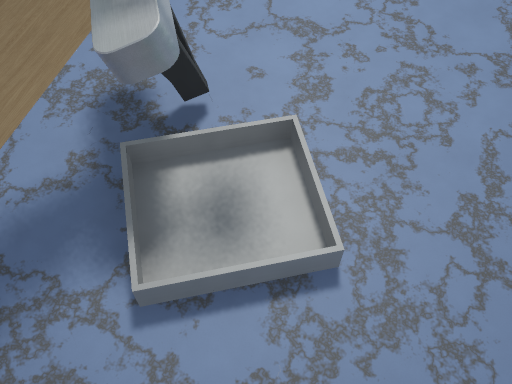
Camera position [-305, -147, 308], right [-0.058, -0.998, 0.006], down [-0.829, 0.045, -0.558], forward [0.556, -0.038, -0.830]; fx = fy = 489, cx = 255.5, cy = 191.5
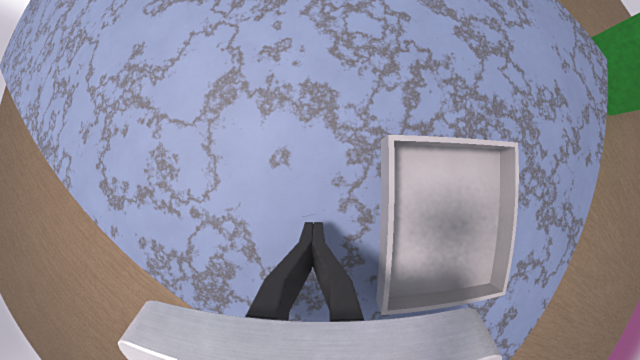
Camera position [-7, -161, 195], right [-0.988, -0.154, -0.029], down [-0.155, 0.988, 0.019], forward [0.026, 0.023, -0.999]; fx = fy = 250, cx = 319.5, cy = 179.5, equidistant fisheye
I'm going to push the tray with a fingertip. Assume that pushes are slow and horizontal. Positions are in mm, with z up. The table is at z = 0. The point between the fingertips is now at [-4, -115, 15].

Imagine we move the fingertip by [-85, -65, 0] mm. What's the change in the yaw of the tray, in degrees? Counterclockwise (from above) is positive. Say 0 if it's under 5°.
-25

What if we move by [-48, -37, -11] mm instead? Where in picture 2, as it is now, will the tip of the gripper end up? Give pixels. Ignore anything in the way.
[382, 194]

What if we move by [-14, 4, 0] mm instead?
[331, 244]

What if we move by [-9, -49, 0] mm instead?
[337, 171]

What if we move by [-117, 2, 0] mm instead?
[455, 254]
